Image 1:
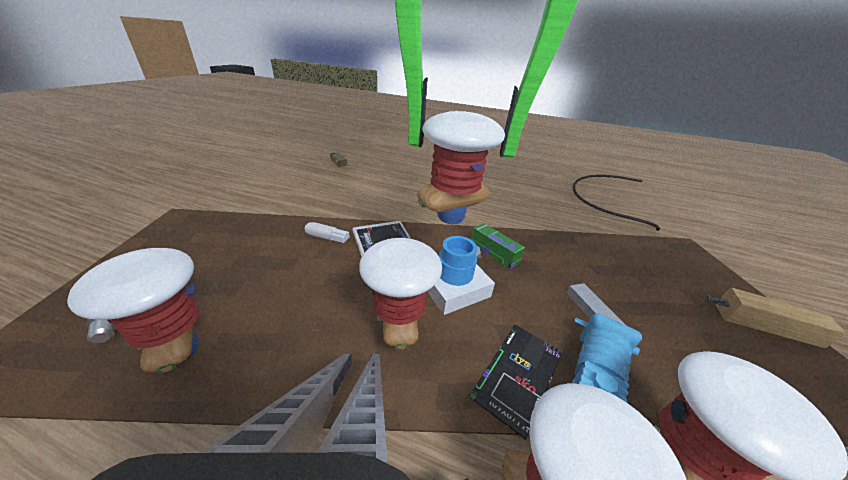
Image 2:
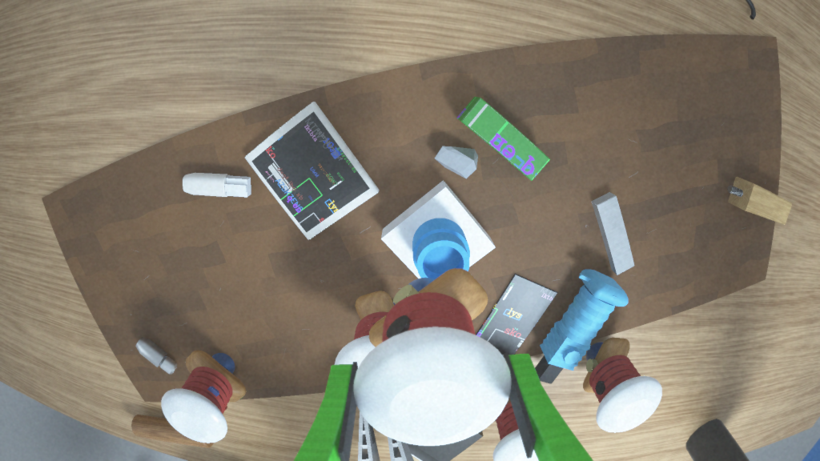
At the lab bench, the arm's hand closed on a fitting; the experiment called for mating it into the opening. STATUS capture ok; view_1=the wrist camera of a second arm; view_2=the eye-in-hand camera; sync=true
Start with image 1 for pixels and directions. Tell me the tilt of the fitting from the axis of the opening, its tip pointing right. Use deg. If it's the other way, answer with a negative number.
0.0
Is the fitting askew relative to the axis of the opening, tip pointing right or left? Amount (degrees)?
0.0°
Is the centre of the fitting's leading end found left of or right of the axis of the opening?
left
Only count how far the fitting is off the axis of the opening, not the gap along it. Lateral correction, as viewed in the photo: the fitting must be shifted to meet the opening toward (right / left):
Right
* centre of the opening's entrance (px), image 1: (460, 245)
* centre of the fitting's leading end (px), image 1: (450, 217)
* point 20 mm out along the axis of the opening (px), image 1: (463, 225)
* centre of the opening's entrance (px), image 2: (443, 264)
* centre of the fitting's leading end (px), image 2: (425, 295)
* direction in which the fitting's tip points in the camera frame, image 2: [-0.01, -0.36, 0.93]
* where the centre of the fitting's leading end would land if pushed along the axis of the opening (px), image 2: (423, 269)
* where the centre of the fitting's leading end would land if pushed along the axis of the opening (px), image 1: (446, 245)
